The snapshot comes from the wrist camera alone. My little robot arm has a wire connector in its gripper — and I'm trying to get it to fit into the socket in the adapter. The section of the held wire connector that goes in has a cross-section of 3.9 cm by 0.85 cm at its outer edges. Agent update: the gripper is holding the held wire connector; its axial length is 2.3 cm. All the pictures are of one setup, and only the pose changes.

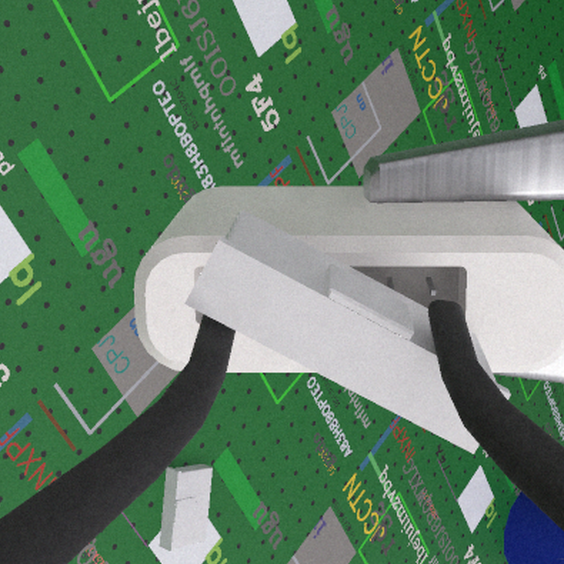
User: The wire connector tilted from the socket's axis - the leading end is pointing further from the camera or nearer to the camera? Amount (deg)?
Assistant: 0.0°

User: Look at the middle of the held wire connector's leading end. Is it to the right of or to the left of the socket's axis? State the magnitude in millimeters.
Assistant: 2.5 mm right

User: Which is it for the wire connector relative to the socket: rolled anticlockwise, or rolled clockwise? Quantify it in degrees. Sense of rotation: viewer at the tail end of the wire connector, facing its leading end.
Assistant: 28.9° clockwise

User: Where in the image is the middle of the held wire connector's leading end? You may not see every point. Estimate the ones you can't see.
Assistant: (347, 297)

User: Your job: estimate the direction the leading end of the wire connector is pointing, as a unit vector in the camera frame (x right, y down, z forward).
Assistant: [0.00, -0.25, 0.97]

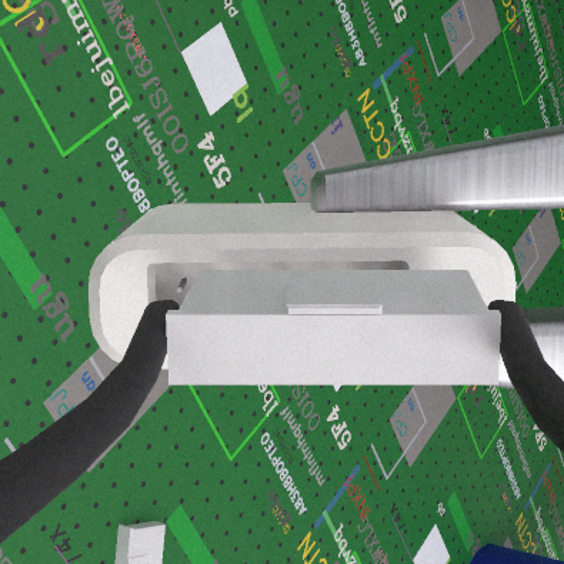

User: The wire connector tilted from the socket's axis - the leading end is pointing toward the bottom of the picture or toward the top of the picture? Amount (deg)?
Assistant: 4.3° up

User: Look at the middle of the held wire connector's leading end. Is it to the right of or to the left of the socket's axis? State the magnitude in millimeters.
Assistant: 8.0 mm right

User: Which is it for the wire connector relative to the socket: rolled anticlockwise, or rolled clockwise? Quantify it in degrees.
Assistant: 0.0°

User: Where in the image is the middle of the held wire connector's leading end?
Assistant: (333, 297)

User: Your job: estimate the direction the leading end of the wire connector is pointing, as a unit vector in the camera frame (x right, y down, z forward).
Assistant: [0.00, -0.25, 0.97]

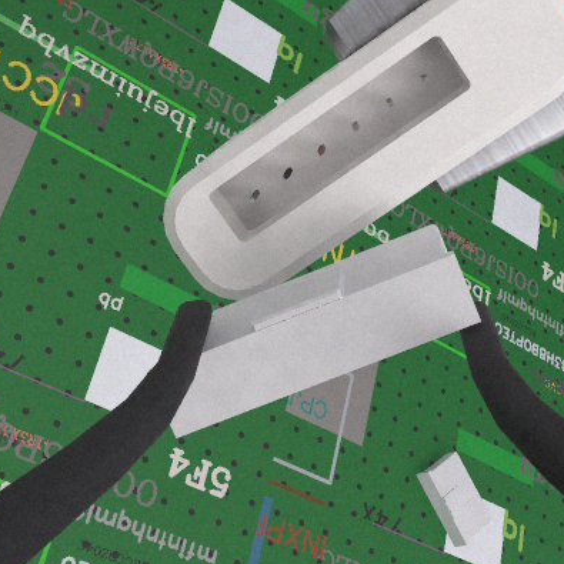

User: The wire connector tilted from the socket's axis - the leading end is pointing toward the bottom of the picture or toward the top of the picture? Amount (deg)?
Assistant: 0.4° up

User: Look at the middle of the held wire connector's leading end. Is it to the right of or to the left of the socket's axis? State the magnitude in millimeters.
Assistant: 2.6 mm left

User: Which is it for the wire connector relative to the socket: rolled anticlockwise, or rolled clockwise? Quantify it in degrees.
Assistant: 12.3° clockwise

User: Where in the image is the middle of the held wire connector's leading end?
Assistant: (319, 299)

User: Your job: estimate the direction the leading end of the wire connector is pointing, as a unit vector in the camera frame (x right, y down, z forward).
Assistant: [0.03, -0.23, 0.97]

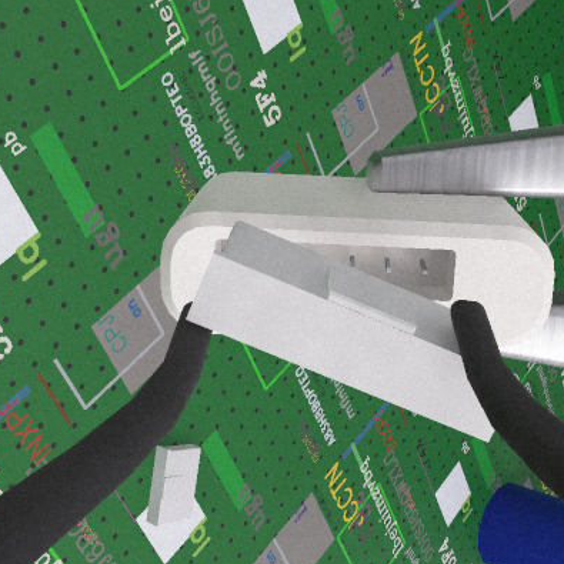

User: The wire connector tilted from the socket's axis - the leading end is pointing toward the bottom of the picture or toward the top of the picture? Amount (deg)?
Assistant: 0.0°

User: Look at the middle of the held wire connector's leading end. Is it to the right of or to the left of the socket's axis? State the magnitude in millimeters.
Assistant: 2.4 mm right

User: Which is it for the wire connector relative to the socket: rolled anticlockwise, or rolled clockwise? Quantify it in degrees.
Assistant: 20.5° clockwise

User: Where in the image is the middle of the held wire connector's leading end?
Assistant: (351, 297)

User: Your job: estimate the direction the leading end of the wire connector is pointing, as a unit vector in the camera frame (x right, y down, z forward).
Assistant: [0.00, -0.25, 0.97]

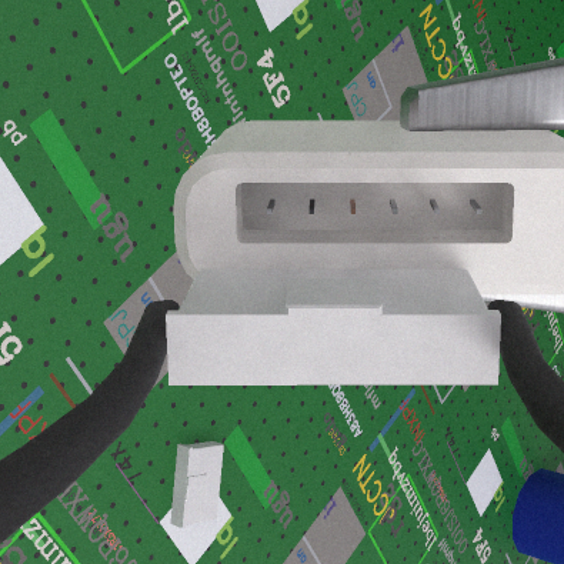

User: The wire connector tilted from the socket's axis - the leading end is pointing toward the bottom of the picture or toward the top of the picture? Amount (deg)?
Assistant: 0.2° up

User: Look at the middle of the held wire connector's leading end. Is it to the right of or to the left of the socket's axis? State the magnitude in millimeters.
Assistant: 5.8 mm left

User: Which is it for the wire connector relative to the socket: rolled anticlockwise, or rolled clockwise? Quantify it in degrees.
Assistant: 0.0°

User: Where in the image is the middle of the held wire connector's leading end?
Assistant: (333, 297)

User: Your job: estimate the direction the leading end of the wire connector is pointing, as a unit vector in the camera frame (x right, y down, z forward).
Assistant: [0.00, -0.25, 0.97]

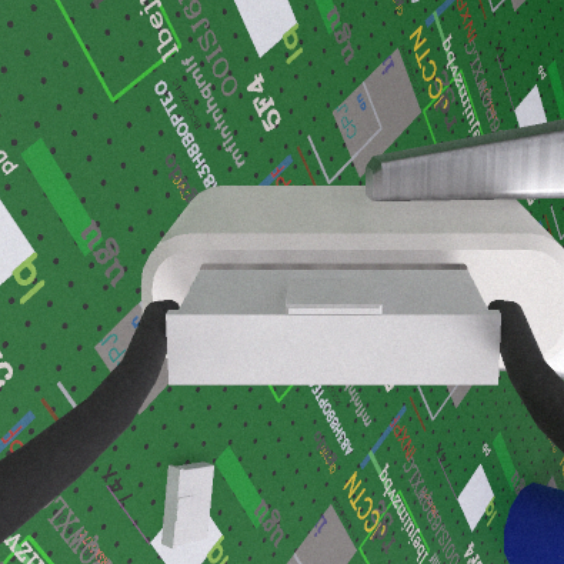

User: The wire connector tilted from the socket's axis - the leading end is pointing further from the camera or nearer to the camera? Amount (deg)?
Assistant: 0.0°

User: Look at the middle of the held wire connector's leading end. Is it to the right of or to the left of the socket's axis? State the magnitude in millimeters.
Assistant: 0.0 mm

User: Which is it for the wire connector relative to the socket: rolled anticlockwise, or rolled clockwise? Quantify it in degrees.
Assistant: 0.0°

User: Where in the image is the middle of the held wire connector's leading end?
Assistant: (333, 297)

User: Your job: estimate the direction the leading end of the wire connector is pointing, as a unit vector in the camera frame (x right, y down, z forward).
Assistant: [0.00, -0.25, 0.97]

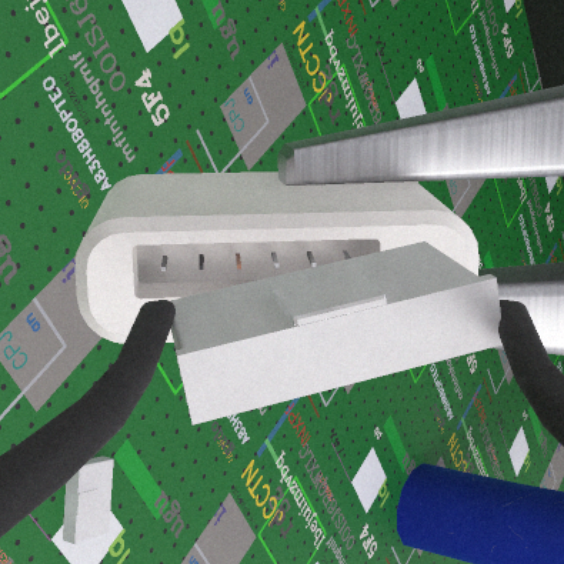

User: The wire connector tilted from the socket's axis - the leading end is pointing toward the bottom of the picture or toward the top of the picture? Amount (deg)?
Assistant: 0.3° up

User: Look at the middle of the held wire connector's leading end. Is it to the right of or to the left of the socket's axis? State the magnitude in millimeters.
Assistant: 5.8 mm right

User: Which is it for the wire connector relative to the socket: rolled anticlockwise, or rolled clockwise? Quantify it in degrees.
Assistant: 9.6° anticlockwise

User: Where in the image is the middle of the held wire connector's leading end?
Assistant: (304, 297)

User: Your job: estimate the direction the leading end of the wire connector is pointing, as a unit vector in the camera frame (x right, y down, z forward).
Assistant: [-0.25, -0.25, 0.93]

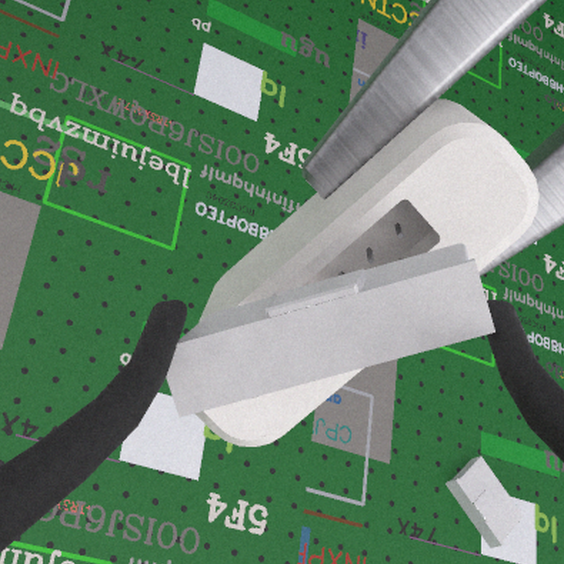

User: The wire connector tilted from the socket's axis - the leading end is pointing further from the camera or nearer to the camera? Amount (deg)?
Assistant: 6.0° further

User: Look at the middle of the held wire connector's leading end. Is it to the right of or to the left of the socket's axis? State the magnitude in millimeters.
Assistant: 2.2 mm right

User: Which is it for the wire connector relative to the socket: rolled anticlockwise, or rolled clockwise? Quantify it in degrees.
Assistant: 24.6° clockwise

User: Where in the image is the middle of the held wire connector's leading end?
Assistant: (341, 306)

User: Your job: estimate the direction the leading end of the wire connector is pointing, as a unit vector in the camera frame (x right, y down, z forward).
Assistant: [0.10, -0.14, 0.98]
